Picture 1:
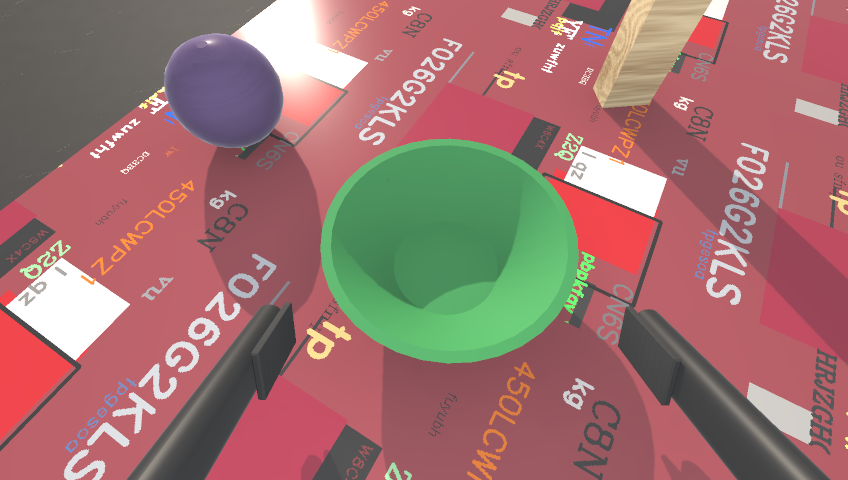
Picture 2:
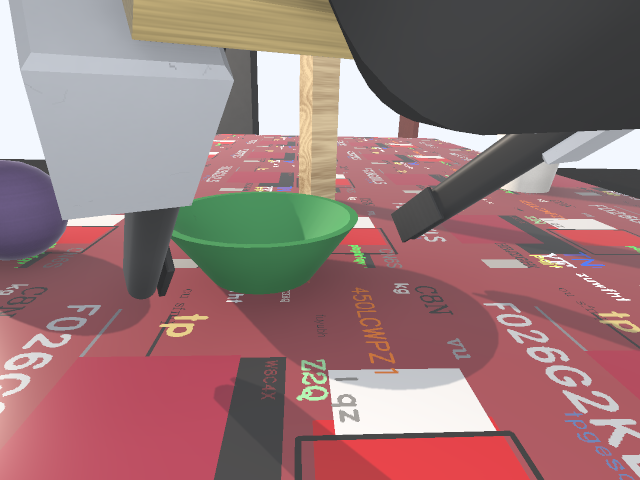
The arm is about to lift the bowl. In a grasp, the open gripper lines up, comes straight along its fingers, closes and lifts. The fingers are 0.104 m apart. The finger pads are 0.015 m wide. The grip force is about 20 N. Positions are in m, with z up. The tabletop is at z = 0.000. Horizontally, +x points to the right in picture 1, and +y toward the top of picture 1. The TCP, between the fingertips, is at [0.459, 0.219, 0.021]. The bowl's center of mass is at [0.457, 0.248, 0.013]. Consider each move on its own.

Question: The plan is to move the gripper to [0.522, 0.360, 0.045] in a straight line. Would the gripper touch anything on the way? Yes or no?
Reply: Yes

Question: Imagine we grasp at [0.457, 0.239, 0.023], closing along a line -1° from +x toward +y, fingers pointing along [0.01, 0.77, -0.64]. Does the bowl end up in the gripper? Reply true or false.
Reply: true

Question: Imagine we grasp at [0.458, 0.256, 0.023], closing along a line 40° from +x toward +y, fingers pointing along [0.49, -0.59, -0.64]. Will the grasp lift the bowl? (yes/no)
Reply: yes
